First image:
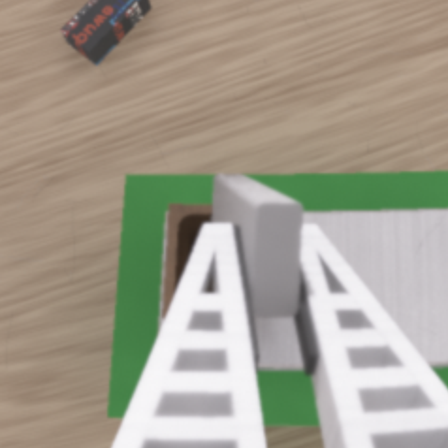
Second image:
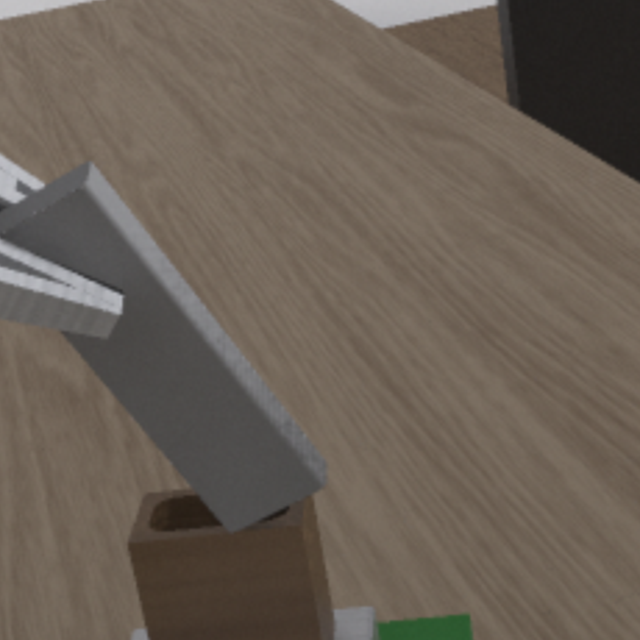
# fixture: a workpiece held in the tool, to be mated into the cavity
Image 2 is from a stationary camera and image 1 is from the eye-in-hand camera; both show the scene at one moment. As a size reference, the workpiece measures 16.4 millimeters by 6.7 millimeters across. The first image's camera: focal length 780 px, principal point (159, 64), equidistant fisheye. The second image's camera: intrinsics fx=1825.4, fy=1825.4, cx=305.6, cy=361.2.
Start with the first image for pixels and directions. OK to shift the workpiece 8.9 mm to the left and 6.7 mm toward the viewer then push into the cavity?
Not yet. Swing the workpiece's rear end 3° to the left and 26° away from the viewer, pivoting on its tip. Then make that move, and guide it straight in.
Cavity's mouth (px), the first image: (201, 260)
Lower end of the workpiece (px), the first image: (228, 212)
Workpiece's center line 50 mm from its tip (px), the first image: (269, 252)
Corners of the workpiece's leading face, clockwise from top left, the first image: (213, 173), (245, 174), (242, 250), (210, 250)
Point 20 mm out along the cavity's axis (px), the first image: (189, 237)
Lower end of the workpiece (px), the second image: (277, 496)
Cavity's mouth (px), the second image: (220, 508)
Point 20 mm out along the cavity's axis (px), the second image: (195, 383)
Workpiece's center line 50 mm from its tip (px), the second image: (66, 237)
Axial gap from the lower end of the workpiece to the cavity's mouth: 3.7 mm
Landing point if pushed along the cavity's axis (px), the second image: (281, 520)
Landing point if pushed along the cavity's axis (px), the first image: (229, 217)
